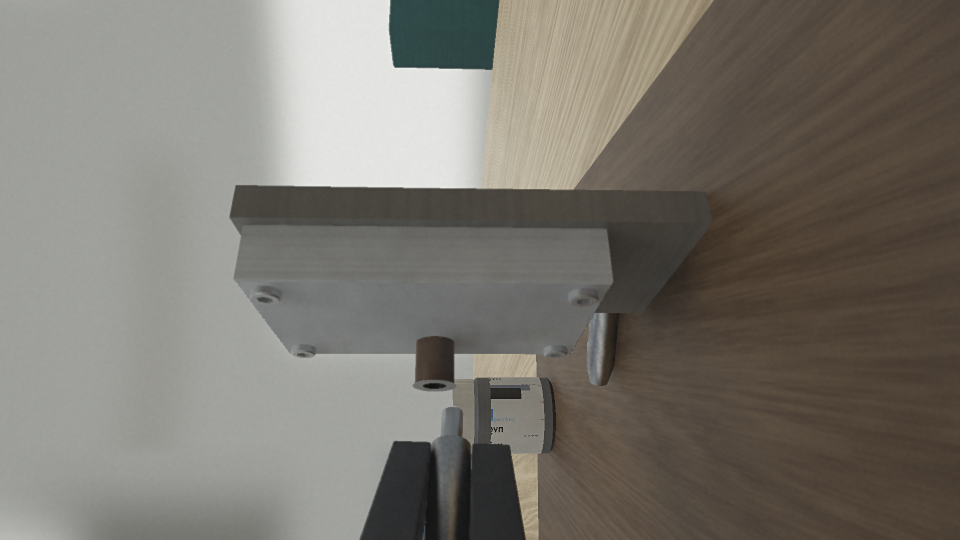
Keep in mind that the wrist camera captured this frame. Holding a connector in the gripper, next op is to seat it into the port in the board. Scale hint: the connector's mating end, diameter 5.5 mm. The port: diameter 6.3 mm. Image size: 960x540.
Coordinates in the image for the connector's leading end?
(452, 410)
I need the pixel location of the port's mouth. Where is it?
(434, 385)
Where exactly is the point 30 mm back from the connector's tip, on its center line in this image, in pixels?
(447, 521)
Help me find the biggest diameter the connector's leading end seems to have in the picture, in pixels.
15 px
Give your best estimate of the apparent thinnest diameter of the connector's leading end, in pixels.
9 px
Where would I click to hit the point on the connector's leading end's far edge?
(452, 415)
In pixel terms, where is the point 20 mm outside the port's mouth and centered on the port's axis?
(433, 464)
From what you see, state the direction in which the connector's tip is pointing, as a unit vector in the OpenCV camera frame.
[0.01, -0.63, 0.78]
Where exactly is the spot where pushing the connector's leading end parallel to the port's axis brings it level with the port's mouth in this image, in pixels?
(452, 385)
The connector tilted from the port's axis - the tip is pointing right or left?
Right
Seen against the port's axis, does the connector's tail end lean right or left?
Left
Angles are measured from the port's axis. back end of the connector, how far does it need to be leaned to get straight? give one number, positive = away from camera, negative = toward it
+25.1°
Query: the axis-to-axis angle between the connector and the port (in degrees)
25.2°
